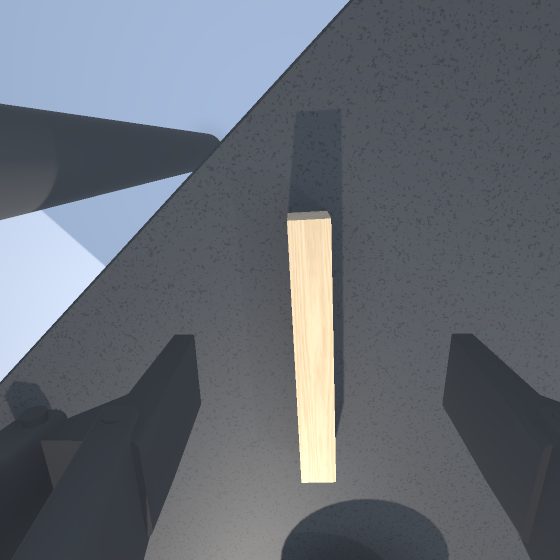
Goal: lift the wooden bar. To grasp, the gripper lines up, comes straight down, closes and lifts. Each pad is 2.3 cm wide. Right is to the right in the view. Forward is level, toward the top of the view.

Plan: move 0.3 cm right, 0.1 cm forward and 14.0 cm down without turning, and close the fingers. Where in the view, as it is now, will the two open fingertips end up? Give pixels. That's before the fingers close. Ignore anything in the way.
(254, 247) and (367, 245)

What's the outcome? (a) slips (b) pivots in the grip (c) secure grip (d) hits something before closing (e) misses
e

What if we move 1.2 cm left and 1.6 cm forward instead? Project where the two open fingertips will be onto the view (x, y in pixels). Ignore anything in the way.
(149, 319) and (407, 318)

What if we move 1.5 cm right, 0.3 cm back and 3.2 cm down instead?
(260, 330) and (456, 330)
